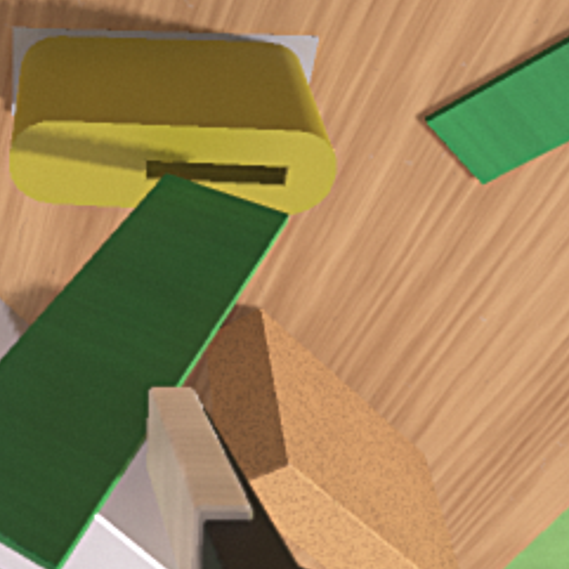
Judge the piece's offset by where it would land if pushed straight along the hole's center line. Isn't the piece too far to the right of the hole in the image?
Yes

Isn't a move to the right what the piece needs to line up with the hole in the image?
No

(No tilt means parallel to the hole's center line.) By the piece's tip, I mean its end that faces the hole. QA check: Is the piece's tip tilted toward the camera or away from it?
The tip is tilted 9.1° away from the camera.

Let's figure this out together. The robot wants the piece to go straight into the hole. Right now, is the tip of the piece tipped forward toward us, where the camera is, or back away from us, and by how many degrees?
Back away from us, 9.1 degrees.

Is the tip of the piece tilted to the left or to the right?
The tip is tilted to the right.
